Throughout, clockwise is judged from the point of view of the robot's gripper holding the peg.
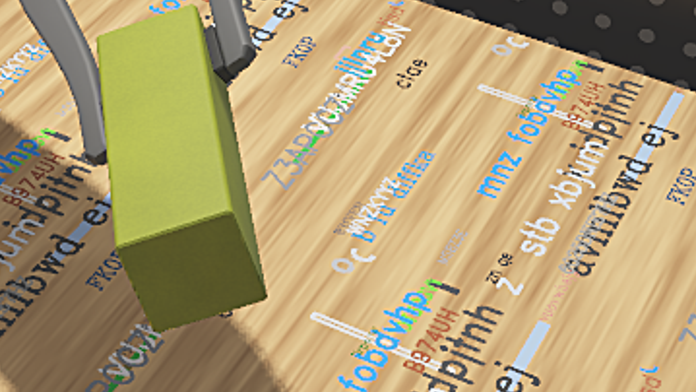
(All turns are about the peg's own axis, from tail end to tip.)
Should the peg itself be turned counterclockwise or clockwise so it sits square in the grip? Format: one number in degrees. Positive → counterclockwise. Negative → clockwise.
-19
